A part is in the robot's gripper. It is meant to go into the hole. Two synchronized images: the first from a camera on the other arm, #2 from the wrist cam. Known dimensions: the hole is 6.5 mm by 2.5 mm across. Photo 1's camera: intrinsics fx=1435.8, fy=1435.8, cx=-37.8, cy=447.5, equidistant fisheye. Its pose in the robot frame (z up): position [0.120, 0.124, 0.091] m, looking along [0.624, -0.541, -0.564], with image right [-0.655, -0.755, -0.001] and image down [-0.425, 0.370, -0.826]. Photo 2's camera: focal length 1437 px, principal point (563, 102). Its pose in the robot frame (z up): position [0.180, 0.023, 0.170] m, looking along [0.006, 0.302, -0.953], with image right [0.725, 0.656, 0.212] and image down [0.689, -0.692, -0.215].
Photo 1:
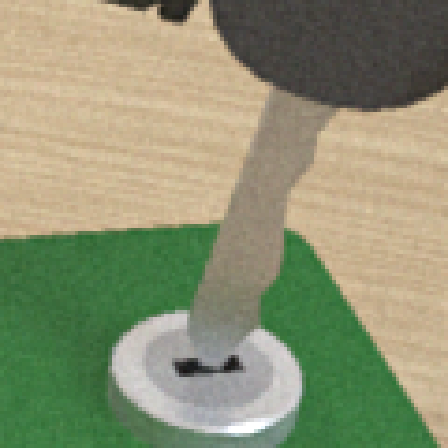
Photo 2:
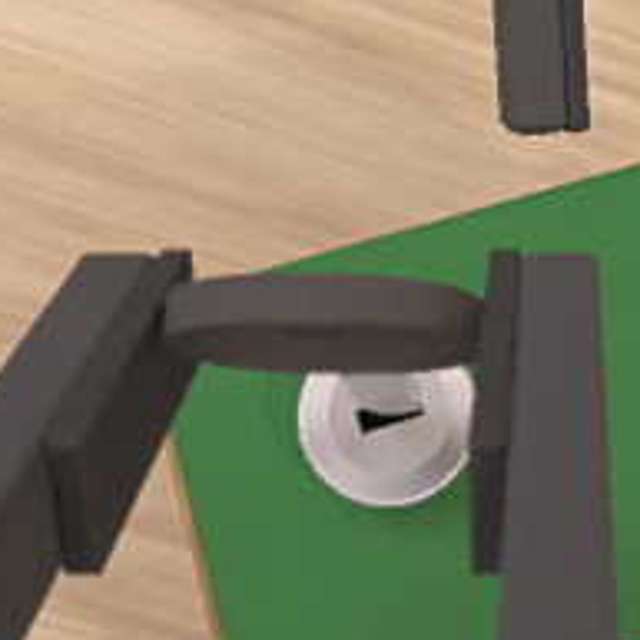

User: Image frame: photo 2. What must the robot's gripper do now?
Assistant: Swing the part's tail end 10° to the right, pivoting on its tip. Turn it 19° anticlockwise, as seen from its tail end. Shift the part 0.8 mm toward the bottom of the picture. Then guide it straight in.
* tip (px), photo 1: (210, 358)
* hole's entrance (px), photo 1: (208, 366)
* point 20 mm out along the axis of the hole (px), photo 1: (237, 179)
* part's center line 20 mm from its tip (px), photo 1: (280, 176)
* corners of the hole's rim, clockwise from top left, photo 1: (170, 361), (237, 354), (245, 371), (178, 378)
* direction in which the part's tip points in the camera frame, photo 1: [-0.19, 0.72, 0.67]
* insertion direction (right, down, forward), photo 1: [-0.02, 0.75, 0.66]
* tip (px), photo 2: (391, 402)
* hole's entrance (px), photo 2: (389, 412)
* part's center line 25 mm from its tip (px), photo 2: (357, 361)
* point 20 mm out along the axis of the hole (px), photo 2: (403, 382)
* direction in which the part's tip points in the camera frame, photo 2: [0.00, 0.34, 0.94]
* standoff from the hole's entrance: 1.5 mm
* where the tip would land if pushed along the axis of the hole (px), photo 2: (390, 404)
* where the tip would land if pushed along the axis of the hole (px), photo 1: (207, 371)
